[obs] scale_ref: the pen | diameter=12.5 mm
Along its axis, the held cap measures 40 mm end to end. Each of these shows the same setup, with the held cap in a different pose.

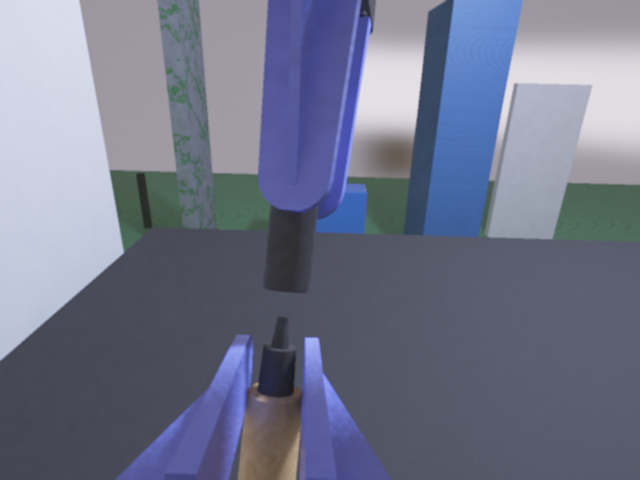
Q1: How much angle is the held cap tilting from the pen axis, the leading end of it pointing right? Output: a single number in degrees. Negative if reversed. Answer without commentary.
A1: 0
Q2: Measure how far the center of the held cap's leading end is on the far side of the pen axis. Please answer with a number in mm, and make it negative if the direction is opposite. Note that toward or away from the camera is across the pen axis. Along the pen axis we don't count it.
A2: 0
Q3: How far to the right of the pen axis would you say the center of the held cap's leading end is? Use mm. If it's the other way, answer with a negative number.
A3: 0
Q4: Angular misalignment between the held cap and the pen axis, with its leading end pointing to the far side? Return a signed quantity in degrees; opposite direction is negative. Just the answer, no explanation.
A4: 0
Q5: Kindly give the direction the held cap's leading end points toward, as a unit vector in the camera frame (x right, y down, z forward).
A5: [-0.10, 1.00, -0.02]

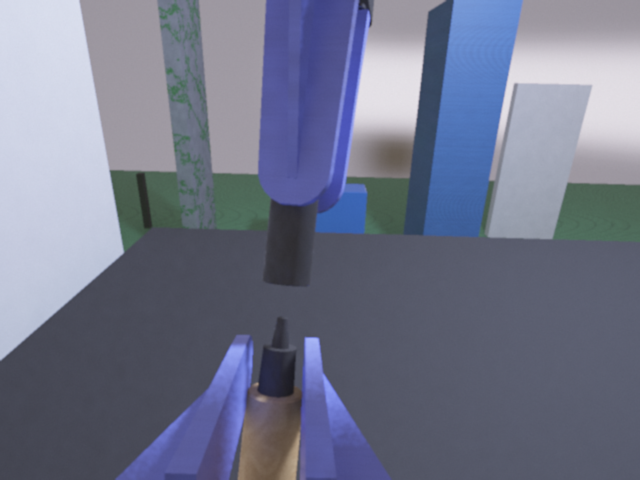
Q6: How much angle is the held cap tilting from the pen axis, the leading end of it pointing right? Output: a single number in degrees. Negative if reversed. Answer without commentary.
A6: 0
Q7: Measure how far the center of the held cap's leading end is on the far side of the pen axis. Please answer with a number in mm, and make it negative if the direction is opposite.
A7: 0
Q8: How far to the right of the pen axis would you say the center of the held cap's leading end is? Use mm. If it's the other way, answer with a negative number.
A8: 0
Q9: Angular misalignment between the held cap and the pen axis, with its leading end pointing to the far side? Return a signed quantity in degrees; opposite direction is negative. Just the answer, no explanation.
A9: 0
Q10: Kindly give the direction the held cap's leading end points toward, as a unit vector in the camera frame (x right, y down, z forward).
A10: [-0.10, 1.00, -0.02]

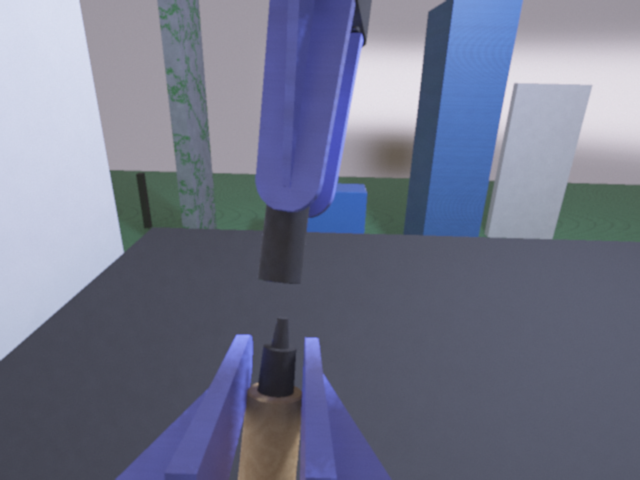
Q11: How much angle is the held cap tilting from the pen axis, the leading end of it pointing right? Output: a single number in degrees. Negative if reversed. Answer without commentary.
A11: -1
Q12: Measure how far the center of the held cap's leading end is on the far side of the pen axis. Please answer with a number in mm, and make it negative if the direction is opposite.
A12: 13
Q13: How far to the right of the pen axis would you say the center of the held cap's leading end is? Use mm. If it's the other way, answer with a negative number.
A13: -3
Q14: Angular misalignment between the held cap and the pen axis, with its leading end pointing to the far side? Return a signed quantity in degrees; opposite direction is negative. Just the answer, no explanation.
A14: -2
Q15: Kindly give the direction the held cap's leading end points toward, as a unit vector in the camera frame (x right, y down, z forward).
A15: [-0.11, 0.99, -0.06]

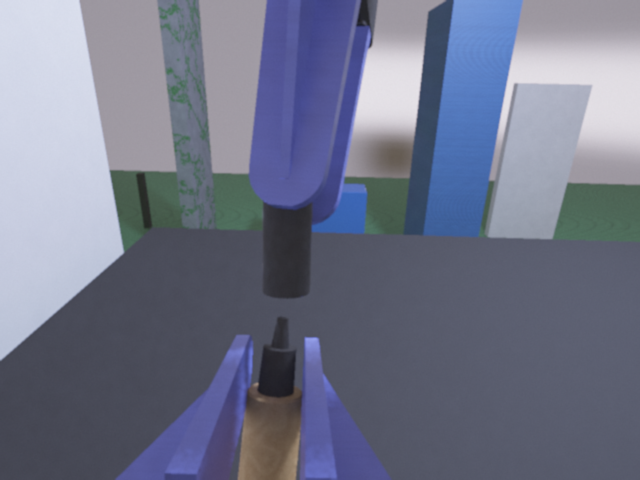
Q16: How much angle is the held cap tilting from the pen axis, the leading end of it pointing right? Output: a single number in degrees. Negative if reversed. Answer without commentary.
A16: 4
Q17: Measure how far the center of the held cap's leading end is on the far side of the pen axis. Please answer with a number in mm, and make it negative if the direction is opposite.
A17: 0
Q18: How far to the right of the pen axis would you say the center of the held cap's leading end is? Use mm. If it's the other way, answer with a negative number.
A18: 0
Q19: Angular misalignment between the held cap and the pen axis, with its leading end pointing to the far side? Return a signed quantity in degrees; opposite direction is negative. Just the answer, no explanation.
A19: 10
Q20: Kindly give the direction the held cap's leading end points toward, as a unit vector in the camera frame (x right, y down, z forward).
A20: [-0.03, 0.99, 0.16]

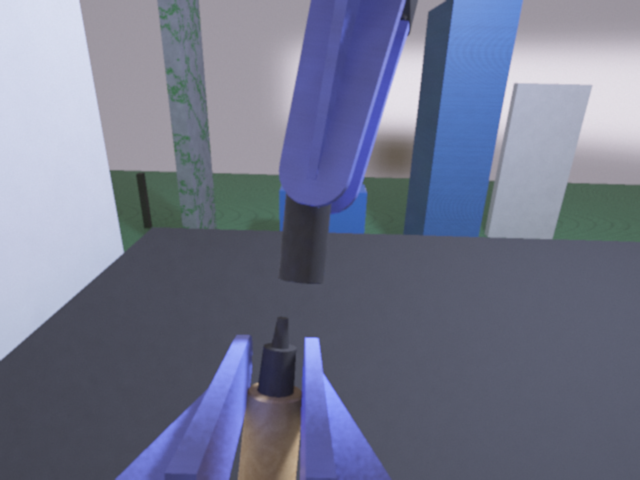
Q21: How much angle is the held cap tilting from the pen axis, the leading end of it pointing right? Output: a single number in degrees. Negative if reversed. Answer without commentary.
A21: 0
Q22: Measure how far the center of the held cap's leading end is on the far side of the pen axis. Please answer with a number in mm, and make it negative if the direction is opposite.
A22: 5
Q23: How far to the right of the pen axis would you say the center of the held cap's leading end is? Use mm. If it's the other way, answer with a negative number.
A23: 5
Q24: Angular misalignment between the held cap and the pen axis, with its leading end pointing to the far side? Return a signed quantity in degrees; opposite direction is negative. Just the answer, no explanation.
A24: 2
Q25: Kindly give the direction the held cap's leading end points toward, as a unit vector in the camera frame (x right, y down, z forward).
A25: [-0.09, 1.00, 0.01]

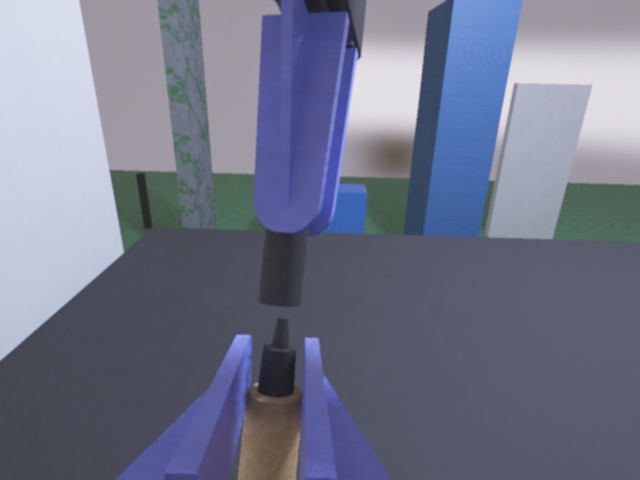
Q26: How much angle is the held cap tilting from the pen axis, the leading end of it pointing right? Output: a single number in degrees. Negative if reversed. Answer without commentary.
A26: 0
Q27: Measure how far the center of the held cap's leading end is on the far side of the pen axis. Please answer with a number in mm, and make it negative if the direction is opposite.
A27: 12
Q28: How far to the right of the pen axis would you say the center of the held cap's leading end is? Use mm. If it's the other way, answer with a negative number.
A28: -2
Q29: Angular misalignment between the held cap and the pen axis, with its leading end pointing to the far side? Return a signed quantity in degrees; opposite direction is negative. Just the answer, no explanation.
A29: 0
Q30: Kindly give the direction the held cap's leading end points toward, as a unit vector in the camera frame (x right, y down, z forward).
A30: [-0.10, 0.99, -0.03]

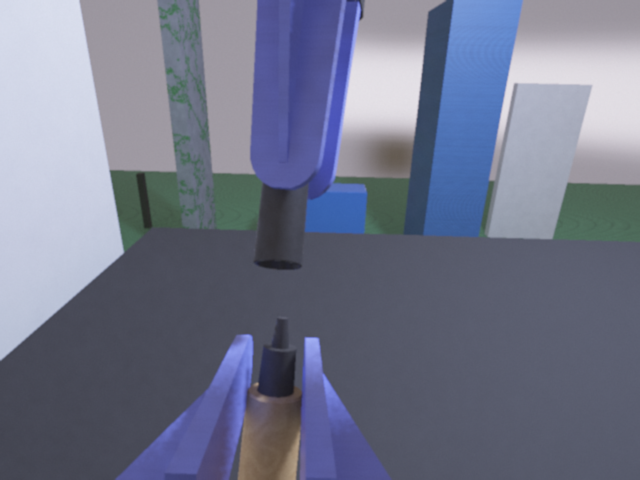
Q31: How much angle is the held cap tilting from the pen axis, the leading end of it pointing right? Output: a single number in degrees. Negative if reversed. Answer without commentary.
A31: 0
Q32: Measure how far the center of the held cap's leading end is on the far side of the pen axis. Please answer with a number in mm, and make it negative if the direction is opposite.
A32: -3
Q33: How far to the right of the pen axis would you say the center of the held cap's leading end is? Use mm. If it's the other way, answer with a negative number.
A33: -3
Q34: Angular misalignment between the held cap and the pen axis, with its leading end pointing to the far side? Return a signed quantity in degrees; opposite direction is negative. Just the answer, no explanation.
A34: -15
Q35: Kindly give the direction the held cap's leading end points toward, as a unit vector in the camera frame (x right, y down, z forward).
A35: [-0.07, 0.96, -0.27]

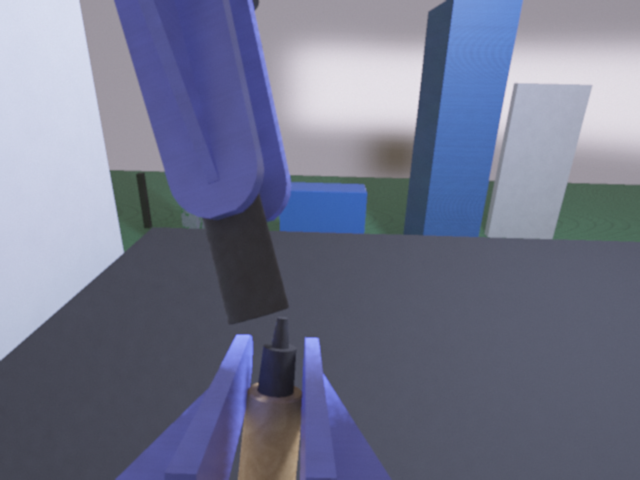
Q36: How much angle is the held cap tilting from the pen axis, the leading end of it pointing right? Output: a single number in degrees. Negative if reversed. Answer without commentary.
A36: 20
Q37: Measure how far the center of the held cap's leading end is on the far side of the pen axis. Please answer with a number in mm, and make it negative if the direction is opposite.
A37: -31
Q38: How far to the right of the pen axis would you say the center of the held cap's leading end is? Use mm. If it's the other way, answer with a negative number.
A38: -7
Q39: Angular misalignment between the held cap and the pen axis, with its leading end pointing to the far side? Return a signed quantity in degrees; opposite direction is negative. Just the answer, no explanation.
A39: -7
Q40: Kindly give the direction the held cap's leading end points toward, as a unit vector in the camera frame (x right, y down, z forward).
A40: [0.26, 0.96, -0.10]
